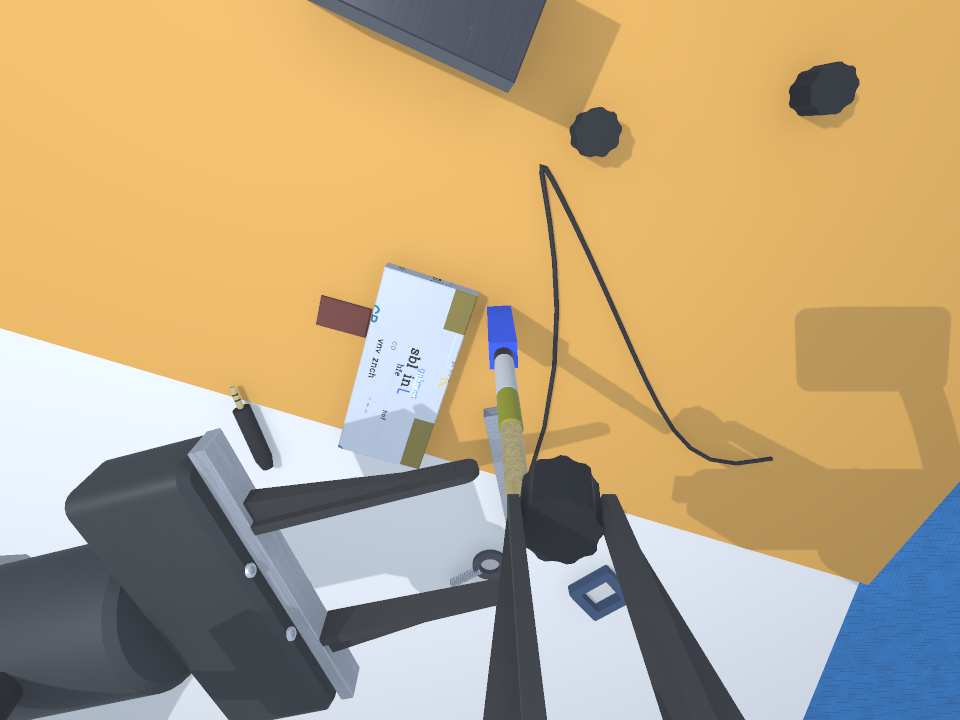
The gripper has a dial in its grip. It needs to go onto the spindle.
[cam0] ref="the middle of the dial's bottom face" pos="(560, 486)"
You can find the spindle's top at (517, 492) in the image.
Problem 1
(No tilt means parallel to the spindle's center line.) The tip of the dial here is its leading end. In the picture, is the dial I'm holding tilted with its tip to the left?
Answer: No
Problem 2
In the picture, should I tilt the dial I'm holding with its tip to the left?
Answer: Yes
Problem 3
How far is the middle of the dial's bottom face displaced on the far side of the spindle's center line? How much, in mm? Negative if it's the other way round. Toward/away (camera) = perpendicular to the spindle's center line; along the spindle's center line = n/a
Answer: -1.9
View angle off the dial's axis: 37.6°
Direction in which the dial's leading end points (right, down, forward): [0.15, -0.41, 0.90]
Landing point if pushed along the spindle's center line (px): (558, 480)
